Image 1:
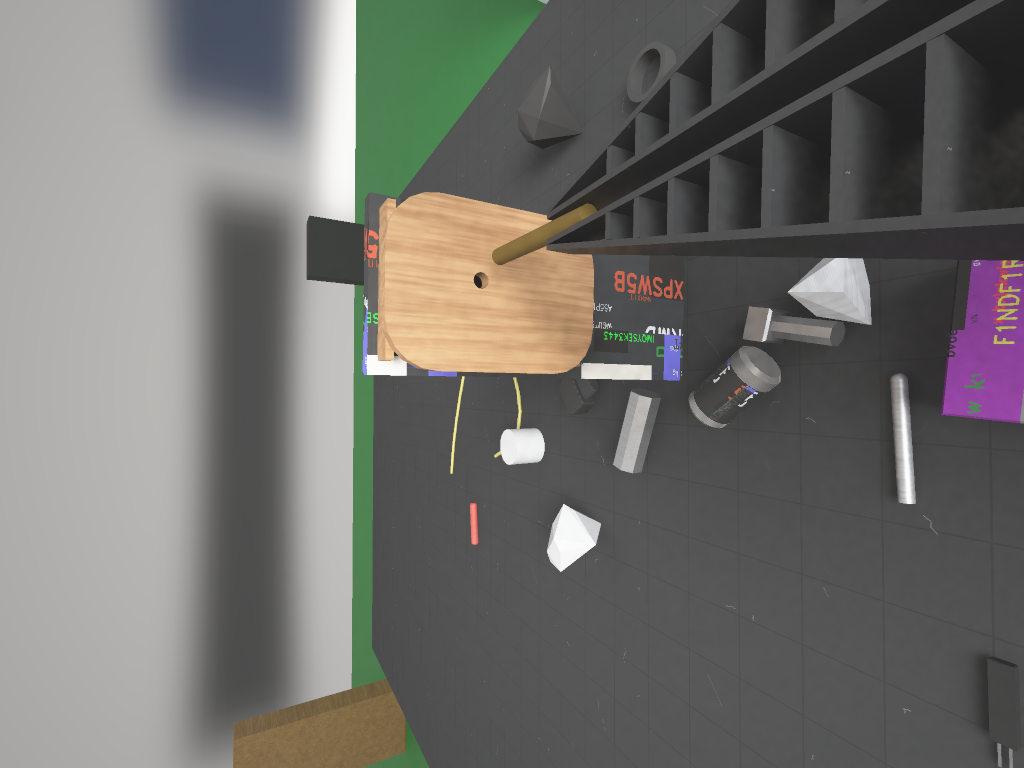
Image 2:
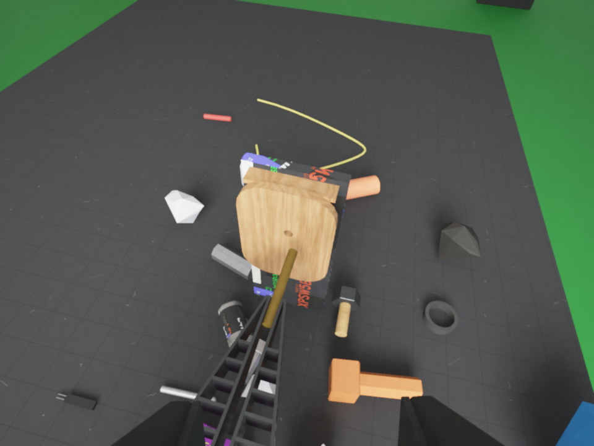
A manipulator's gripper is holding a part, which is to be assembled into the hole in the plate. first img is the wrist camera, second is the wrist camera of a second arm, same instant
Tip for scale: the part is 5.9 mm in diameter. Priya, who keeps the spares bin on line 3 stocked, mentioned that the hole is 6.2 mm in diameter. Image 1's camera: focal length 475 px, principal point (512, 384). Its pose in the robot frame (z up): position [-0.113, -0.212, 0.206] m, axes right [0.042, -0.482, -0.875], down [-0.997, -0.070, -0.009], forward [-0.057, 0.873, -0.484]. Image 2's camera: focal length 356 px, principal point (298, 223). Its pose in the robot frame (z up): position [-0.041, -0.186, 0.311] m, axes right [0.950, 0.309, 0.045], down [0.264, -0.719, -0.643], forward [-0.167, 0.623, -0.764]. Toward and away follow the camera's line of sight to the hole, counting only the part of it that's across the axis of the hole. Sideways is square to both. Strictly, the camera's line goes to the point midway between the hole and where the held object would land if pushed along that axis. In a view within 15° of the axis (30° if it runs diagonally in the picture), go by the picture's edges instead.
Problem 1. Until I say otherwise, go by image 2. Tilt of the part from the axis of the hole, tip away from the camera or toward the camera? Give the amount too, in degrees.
0.0°
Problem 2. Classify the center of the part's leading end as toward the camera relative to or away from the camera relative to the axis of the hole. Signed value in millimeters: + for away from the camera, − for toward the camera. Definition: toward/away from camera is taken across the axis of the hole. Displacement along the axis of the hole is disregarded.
0.3
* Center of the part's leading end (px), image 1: (499, 256)
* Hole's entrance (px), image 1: (481, 280)
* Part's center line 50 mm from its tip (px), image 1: (586, 216)
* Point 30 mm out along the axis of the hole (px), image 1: (521, 264)
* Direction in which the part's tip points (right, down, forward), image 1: [-0.48, -0.02, 0.87]
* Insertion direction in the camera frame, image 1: [-0.48, -0.02, 0.87]
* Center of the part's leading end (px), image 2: (293, 251)
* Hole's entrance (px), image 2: (288, 233)
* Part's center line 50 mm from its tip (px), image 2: (268, 323)
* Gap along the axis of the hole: 11.8 mm
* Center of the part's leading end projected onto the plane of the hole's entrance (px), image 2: (297, 237)
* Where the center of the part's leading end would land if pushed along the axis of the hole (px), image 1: (485, 263)
